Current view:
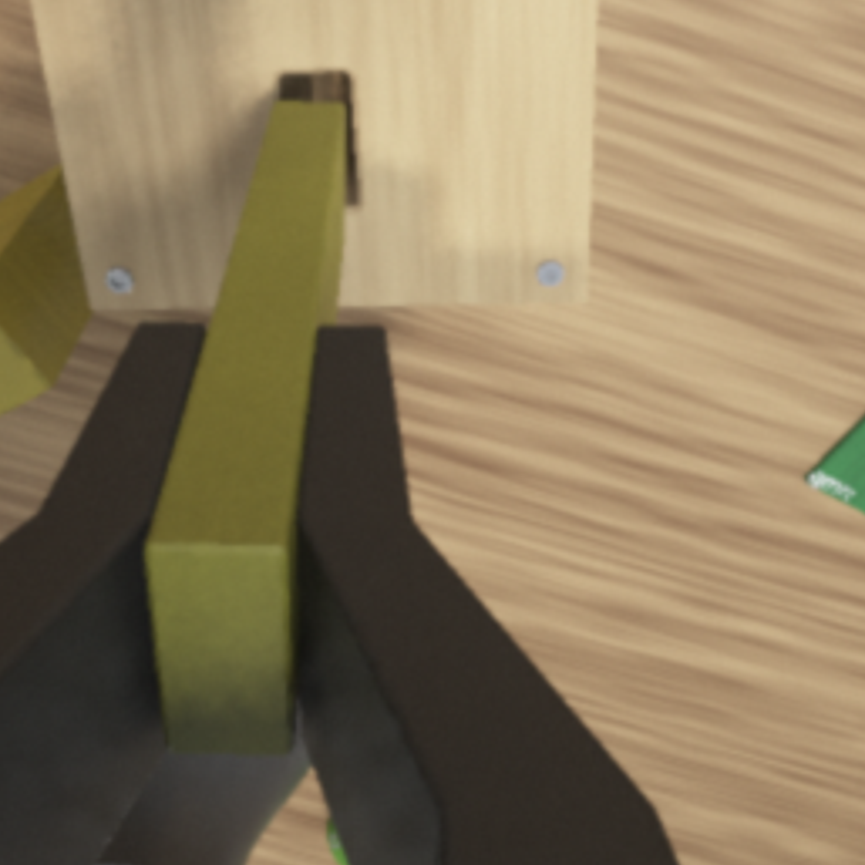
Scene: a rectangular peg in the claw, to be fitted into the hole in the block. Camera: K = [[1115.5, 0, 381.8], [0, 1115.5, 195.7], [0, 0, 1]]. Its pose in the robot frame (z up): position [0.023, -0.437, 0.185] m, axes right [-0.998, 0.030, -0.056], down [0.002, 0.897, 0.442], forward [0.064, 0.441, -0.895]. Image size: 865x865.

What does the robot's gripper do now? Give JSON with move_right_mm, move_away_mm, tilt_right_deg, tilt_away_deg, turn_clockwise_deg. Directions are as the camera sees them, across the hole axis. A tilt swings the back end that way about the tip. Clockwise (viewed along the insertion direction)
{"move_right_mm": 0.2, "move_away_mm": 0.0, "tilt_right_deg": -2, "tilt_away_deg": 1, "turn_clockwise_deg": -4}

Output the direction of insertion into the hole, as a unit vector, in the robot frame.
[0.00, 0.00, -1.00]

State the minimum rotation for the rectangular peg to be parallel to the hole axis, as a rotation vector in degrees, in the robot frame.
[0, 2, 0]

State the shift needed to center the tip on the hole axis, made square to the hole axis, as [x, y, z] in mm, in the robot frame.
[-0.2, 0.1, 0.0]

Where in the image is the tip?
(309, 171)

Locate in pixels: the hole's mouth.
(318, 144)

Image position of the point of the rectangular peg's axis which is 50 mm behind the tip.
(268, 401)

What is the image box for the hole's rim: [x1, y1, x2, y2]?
[276, 72, 359, 211]

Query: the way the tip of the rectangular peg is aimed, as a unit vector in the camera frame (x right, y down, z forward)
[0.02, -0.44, 0.90]

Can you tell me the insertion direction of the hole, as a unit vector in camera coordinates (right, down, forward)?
[0.06, -0.44, 0.90]

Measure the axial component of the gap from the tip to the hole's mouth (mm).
9.3 mm

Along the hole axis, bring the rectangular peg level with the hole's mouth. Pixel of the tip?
(317, 143)

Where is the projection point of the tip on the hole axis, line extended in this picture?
(311, 172)

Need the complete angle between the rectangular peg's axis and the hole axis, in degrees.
2.2 degrees
